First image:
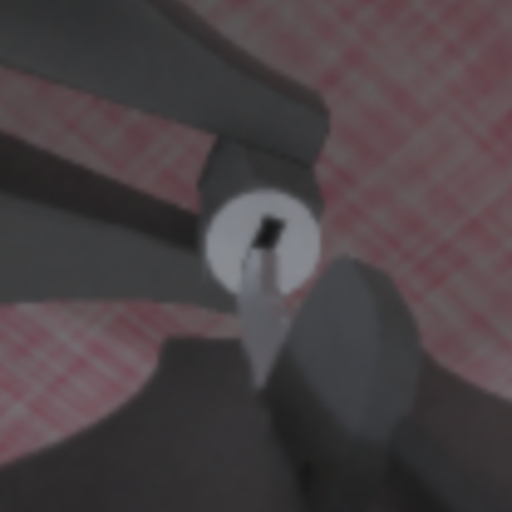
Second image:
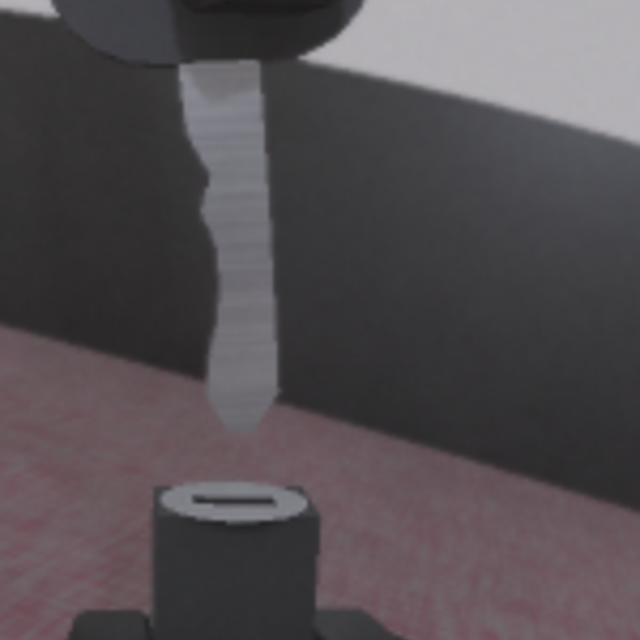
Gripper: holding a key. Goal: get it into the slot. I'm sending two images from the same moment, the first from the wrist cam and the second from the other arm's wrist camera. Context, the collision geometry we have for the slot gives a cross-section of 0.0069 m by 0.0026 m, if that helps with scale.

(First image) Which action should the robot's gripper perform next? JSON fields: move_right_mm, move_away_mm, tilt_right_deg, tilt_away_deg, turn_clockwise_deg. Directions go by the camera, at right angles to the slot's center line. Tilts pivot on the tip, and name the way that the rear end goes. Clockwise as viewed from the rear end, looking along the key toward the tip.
{"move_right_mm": 1.2, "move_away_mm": 0.6, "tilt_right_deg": -3, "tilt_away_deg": 4, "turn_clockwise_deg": 0}

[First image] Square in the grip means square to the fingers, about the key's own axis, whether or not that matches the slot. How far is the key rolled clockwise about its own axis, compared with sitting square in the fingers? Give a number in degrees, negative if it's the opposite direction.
+21

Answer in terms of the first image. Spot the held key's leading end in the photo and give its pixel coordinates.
[255, 264]

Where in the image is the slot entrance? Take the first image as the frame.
[263, 245]

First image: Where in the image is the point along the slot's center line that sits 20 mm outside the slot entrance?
[276, 324]

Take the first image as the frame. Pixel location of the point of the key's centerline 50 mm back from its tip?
[320, 498]

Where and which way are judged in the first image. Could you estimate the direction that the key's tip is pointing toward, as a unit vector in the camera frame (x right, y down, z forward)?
[0.00, -0.20, 0.98]

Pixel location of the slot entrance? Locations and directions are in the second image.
[233, 500]

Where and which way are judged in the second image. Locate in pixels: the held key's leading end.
[239, 429]

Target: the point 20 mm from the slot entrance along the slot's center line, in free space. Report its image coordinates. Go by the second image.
[240, 258]

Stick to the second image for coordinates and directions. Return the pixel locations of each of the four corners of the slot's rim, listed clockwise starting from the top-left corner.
[191, 496], [272, 496], [277, 505], [193, 505]

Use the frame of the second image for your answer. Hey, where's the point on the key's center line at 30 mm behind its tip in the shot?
[216, 53]

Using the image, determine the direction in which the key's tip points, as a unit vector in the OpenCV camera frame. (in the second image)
[0.08, 0.97, 0.23]

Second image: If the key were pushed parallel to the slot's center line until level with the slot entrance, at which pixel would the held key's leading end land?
[236, 505]

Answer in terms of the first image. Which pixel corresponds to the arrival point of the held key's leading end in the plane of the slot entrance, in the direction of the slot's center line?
[252, 242]
